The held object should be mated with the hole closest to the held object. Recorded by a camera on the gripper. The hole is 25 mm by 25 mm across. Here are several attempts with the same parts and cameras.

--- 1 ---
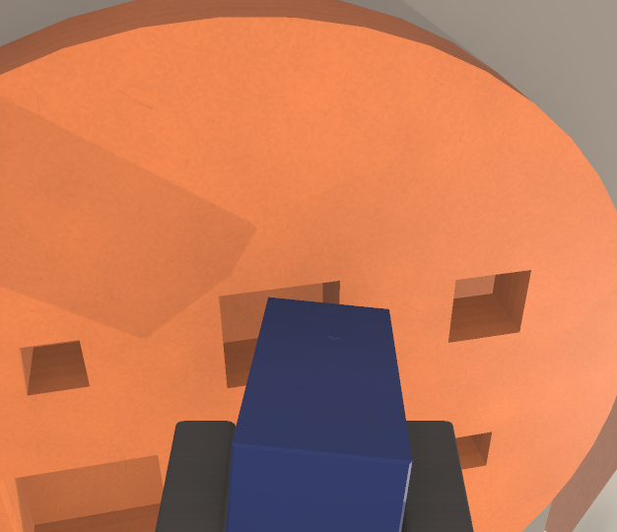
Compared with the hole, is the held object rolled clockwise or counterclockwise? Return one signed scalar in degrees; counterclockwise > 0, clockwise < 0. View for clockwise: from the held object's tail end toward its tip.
-7

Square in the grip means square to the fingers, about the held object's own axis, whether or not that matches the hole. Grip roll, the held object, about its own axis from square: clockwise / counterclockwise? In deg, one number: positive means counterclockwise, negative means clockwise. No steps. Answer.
-5
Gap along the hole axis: 9 mm

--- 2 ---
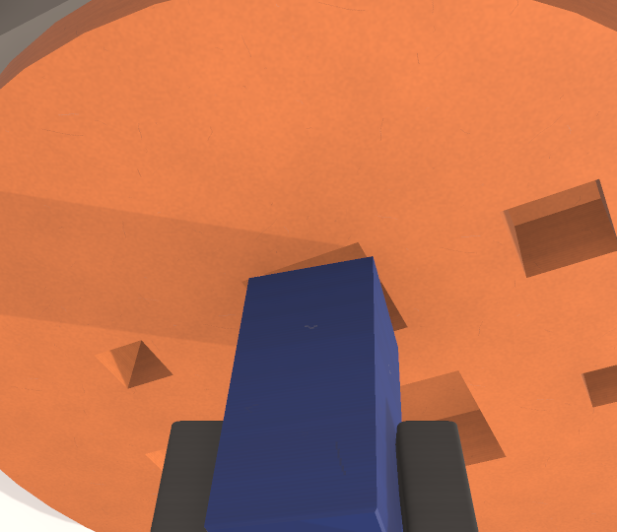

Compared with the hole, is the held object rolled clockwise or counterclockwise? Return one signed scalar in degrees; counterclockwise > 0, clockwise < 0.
-11

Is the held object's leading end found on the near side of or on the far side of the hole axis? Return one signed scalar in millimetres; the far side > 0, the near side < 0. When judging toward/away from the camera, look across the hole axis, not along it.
0

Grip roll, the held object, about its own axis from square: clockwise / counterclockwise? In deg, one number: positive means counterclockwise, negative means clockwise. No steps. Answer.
15
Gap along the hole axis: 2 mm

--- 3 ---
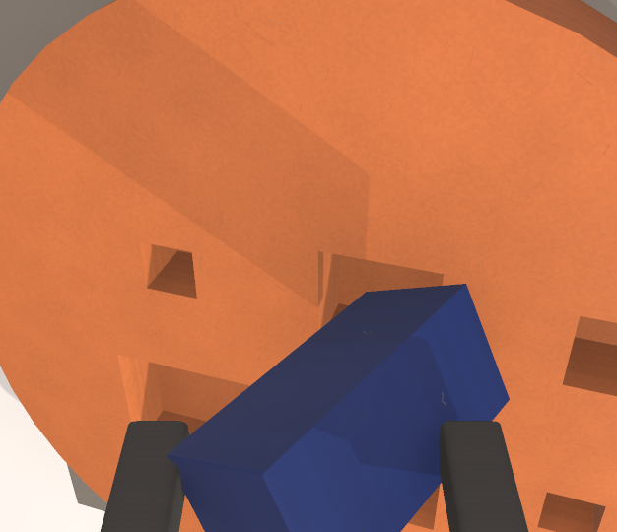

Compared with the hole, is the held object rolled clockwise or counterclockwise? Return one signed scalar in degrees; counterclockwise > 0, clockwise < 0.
29

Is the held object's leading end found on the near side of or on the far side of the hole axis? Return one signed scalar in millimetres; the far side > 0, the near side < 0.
-3

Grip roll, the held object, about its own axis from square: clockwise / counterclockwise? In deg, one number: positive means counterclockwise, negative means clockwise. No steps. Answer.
29
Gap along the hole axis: 6 mm

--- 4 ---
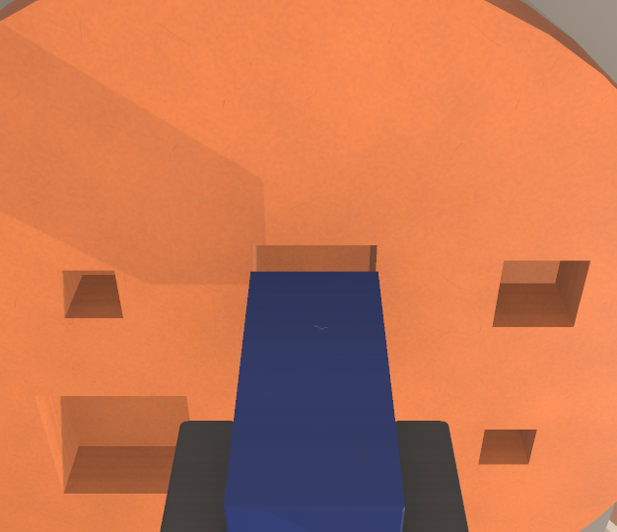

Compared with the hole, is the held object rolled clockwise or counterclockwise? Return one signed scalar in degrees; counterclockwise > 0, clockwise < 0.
0

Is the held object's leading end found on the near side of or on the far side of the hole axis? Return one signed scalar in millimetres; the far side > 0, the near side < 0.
0

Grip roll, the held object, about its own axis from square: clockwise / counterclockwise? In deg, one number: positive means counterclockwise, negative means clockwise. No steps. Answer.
0
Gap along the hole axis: 8 mm

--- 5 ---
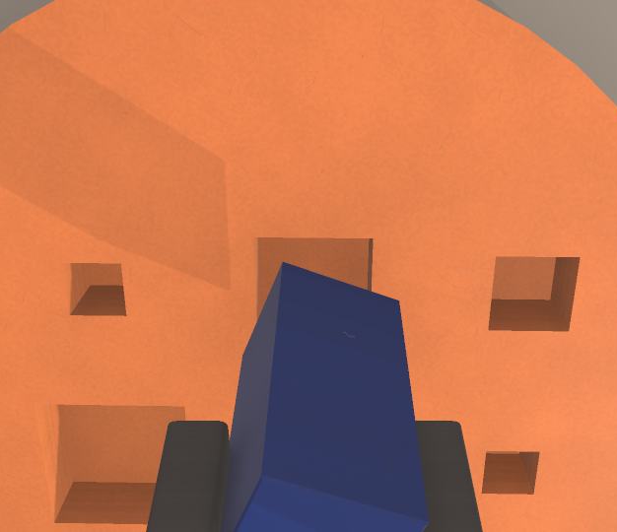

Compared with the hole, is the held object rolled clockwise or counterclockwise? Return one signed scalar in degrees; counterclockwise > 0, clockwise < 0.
-21

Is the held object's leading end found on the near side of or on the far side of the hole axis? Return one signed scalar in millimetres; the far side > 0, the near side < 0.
2

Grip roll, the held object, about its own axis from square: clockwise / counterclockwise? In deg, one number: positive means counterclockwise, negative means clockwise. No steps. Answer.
-21
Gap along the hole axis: 12 mm
